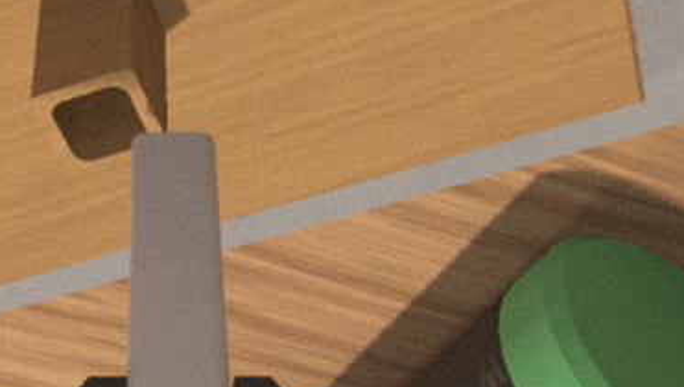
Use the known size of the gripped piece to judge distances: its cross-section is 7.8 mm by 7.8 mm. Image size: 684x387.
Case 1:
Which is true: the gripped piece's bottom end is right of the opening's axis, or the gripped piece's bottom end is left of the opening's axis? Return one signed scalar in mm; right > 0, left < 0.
7

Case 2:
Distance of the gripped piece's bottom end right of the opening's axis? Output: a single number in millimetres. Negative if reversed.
7

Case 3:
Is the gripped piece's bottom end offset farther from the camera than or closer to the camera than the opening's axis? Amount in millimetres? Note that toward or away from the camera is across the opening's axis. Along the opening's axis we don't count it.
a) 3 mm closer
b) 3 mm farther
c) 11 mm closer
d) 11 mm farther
a

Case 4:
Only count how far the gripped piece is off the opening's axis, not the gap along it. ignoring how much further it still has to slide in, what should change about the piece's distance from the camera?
make it farther

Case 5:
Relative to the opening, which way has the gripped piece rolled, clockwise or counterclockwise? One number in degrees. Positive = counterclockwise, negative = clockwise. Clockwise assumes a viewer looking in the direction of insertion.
-20

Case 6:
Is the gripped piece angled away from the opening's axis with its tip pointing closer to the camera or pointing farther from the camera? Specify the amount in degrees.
farther, 2°

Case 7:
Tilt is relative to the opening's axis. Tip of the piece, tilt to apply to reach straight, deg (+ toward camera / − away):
2°

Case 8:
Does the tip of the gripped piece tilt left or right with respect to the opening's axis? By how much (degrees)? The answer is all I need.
0°

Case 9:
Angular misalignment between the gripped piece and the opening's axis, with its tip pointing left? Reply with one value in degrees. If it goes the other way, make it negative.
0

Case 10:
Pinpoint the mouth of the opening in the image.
(100, 124)

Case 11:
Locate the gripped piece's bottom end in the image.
(173, 164)

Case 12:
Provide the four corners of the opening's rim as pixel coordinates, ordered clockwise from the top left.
(46, 106), (123, 82), (152, 142), (78, 165)

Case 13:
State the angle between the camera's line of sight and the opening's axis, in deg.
38°

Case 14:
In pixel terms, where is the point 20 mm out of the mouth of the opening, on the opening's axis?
(95, 261)

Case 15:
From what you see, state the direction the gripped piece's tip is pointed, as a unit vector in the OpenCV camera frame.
[-0.02, -0.64, 0.77]

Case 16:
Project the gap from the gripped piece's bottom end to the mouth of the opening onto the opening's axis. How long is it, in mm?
10 mm

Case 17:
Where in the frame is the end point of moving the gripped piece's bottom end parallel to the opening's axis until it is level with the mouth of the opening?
(171, 98)

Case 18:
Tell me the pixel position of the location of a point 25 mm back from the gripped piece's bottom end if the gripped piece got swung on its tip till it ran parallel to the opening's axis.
(179, 362)

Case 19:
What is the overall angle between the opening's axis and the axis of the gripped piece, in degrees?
3°
